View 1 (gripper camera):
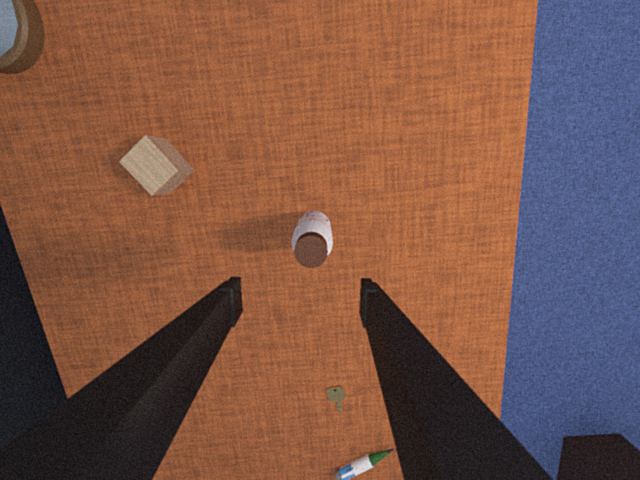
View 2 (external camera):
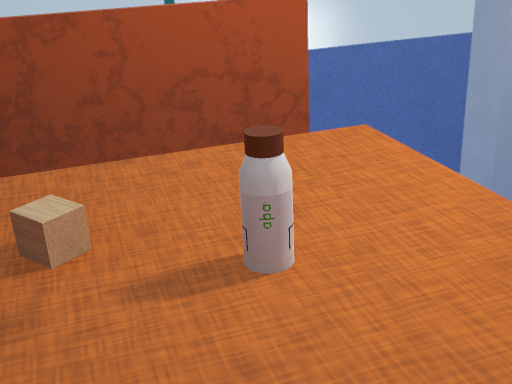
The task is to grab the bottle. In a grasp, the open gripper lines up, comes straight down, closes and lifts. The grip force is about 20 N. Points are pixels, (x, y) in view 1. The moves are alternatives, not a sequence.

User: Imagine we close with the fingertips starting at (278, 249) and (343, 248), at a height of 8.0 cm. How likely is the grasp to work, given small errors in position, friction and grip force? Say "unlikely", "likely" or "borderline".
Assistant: likely

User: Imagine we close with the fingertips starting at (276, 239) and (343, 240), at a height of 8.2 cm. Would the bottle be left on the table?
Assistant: No

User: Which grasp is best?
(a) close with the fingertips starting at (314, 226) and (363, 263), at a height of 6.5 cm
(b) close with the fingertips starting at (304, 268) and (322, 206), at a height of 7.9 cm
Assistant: (b)

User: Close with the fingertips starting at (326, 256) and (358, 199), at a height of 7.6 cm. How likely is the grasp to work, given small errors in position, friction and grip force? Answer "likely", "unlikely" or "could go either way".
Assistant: unlikely

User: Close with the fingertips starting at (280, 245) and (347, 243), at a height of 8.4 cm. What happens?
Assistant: It's held firmly, and lifts cleanly.

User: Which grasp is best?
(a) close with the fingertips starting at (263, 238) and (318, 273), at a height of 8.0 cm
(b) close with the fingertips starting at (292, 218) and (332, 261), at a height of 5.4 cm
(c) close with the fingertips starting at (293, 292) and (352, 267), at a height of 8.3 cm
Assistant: (b)

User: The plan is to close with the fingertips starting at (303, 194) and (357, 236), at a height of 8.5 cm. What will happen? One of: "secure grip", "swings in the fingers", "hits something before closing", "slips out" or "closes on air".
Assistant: closes on air

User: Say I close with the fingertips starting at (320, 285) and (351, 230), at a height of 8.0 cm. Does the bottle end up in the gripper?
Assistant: No

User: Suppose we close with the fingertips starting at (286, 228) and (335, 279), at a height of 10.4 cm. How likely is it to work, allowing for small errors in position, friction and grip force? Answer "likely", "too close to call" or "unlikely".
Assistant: too close to call
